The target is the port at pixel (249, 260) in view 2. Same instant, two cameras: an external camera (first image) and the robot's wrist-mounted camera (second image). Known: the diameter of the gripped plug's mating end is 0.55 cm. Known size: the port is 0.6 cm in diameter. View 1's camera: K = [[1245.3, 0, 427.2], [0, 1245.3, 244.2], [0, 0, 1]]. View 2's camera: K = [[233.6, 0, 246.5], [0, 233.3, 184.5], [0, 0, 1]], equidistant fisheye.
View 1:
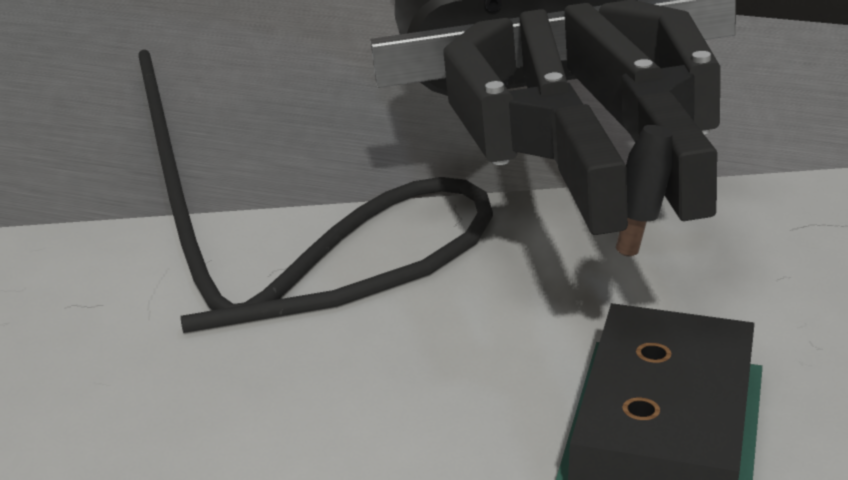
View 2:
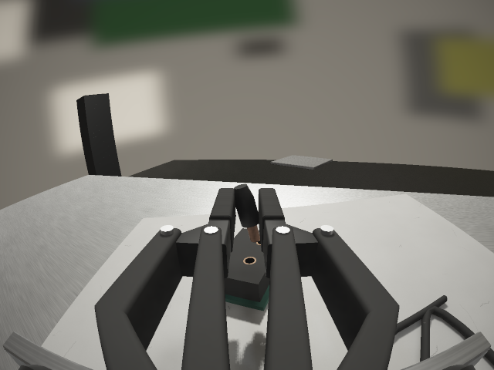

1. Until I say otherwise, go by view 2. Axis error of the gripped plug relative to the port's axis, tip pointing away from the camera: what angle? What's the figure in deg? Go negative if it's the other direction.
-1
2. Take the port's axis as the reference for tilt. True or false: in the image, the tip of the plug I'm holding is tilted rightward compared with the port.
True
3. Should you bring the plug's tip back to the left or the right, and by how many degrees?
The left, 9°
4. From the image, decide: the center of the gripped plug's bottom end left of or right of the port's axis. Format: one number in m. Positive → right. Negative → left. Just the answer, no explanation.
0.0046
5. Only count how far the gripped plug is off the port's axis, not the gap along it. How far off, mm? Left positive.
-4.6 mm
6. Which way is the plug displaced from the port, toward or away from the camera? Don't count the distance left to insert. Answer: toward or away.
toward
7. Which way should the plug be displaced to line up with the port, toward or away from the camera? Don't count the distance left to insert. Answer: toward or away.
away
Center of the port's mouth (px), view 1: [653, 352]
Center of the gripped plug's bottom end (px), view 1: [626, 252]
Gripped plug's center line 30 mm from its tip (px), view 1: [656, 135]
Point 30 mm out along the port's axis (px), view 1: [663, 241]
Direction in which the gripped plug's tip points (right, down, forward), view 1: [-0.15, 0.87, 0.48]
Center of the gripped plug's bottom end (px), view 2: [255, 240]
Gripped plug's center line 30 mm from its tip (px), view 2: [241, 188]
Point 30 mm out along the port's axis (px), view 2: [245, 217]
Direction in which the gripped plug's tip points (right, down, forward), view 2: [0.25, 0.93, 0.28]
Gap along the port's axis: 0.0211 m
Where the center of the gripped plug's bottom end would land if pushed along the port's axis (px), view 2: [258, 271]
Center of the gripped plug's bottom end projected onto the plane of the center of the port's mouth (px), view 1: [620, 328]
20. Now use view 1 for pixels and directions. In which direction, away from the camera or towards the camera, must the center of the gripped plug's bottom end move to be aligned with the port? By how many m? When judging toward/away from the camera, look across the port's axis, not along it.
Towards, 0.0091 m
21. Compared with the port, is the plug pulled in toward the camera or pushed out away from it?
Pushed out
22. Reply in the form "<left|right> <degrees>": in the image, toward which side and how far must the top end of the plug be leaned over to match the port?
left 9
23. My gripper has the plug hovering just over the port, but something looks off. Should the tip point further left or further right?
Further right.
